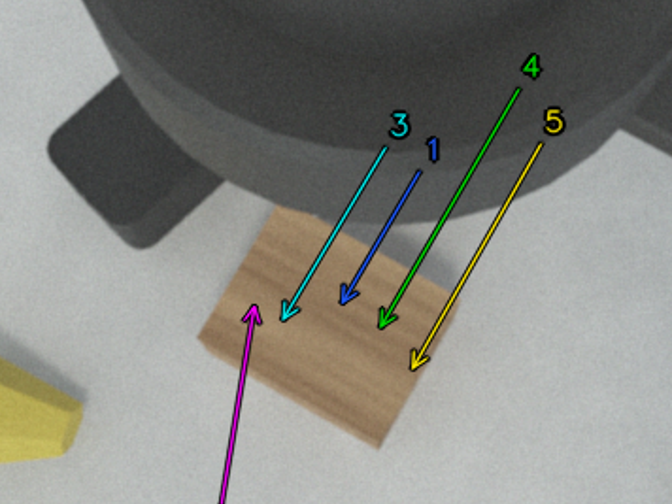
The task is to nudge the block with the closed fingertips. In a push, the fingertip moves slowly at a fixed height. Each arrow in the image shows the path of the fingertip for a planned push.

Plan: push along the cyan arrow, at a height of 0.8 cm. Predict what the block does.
It slides, and turns counterclockwise by about 50° (seen from above).
